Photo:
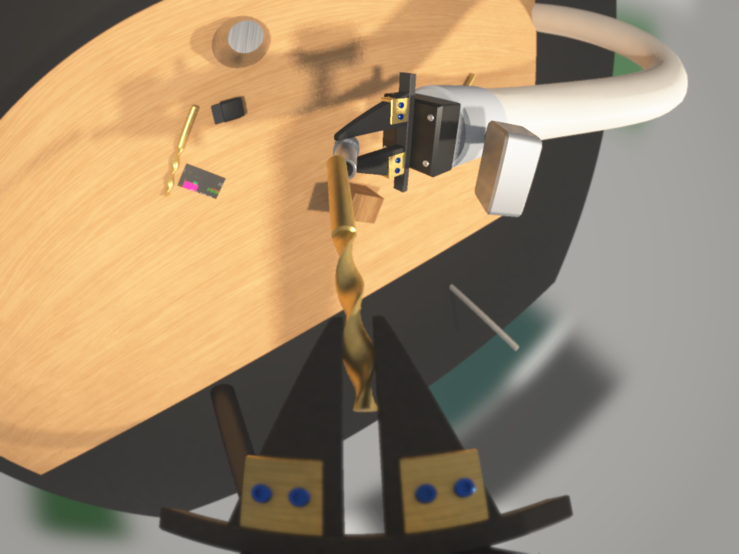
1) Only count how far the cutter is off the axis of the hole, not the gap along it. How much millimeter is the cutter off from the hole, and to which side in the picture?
4 mm to the left
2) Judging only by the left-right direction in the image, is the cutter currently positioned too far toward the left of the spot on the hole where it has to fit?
Yes
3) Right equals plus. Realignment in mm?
4 mm
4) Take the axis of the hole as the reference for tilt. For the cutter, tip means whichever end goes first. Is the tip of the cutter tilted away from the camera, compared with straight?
No
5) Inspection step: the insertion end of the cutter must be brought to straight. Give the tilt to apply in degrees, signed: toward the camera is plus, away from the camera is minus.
-10°
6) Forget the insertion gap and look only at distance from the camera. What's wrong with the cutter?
Too close to the camera.
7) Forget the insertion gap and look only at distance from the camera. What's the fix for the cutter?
Move it away from the camera.
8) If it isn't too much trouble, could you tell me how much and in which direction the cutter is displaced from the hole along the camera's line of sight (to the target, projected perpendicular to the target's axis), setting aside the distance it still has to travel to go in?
7 mm toward the camera
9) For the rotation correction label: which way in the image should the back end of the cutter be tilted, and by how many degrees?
Left, 8°
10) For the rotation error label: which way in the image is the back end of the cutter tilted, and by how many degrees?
Right, 8°
